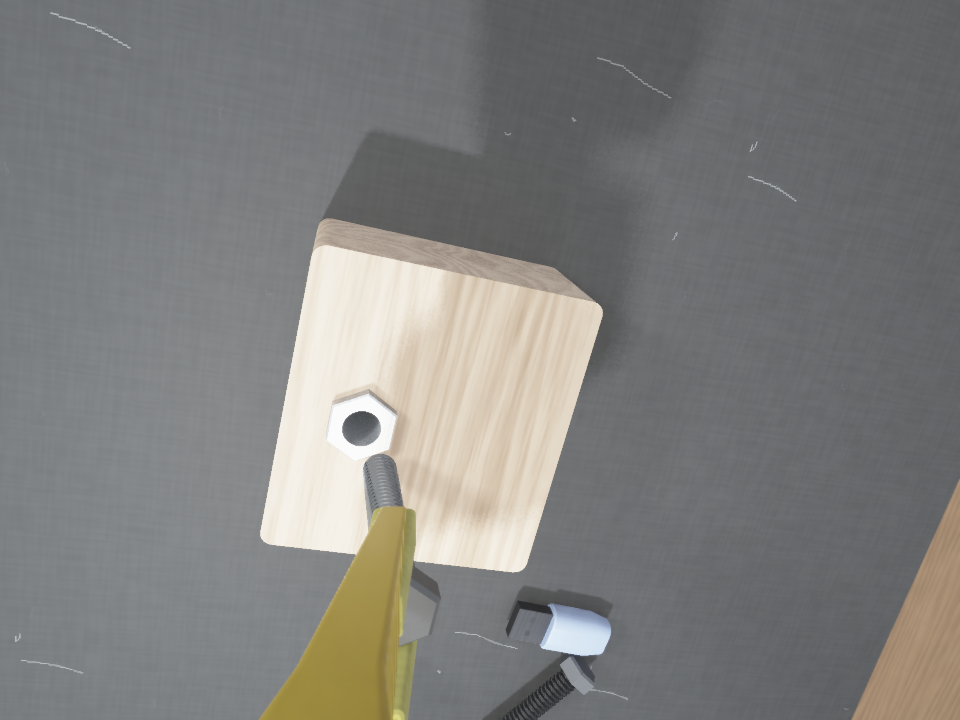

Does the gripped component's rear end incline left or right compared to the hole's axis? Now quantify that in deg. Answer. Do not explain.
Right, 1°

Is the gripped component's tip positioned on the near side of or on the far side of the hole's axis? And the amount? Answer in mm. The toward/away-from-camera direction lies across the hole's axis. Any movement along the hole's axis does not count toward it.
Far side, 9 mm

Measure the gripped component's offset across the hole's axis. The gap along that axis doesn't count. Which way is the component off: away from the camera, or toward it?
away

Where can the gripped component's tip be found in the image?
(379, 468)

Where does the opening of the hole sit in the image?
(361, 428)

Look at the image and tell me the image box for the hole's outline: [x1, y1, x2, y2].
[341, 410, 381, 446]

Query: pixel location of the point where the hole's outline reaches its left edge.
(341, 430)

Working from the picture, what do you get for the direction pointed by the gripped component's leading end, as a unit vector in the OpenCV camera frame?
[-0.19, -0.31, 0.93]

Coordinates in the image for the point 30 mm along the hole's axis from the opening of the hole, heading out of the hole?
(364, 493)

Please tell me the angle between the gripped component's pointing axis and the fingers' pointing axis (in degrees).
11°

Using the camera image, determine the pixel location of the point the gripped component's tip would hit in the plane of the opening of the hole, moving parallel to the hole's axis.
(379, 462)

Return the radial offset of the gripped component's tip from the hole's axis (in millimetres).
10 mm
